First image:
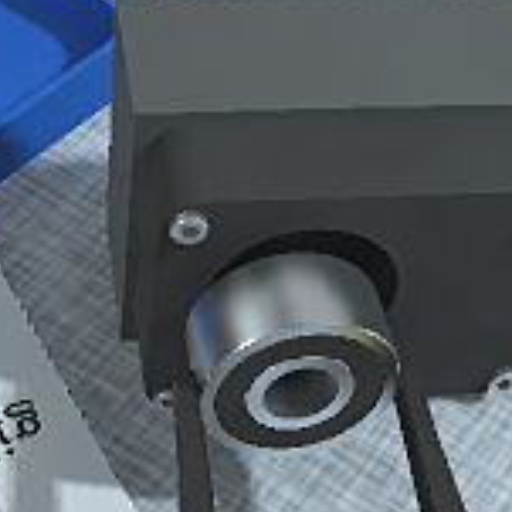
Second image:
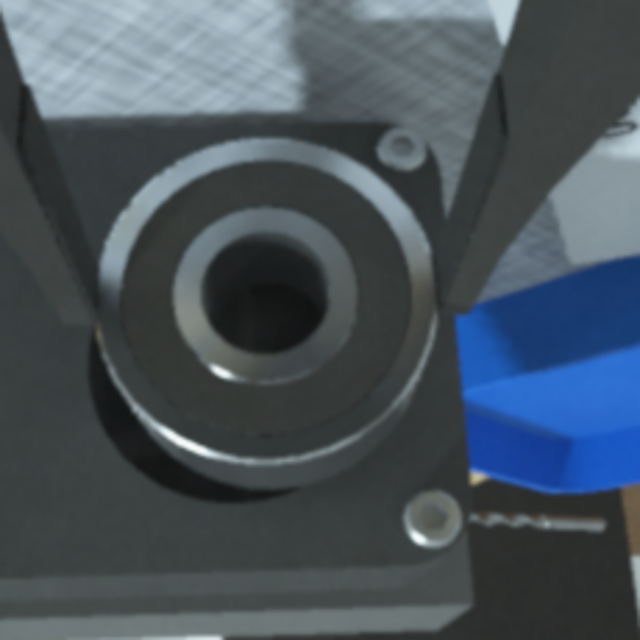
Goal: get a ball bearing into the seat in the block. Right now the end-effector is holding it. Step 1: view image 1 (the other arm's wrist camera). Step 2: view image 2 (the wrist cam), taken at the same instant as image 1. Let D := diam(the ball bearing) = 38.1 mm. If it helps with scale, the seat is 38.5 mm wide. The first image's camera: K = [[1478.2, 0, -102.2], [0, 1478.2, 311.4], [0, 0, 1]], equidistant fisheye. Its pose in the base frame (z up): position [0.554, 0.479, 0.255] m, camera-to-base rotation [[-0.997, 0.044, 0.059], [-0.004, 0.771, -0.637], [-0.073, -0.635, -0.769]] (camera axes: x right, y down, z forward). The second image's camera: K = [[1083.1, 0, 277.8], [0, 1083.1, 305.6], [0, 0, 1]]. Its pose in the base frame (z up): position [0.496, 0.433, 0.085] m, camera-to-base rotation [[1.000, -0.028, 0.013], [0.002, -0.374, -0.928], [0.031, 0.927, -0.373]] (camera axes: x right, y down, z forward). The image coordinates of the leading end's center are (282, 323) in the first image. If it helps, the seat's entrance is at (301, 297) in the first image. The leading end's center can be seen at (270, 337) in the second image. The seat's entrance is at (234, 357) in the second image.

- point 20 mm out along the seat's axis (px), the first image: (319, 380)
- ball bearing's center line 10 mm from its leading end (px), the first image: (292, 363)
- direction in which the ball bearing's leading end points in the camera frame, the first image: [-0.02, -0.73, 0.68]
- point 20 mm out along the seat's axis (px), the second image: (228, 299)
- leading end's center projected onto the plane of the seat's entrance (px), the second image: (270, 353)
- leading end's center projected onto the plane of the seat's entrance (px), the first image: (277, 299)
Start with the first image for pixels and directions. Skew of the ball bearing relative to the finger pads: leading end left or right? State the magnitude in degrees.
2° left
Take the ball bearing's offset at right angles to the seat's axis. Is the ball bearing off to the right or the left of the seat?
It's off to the left.
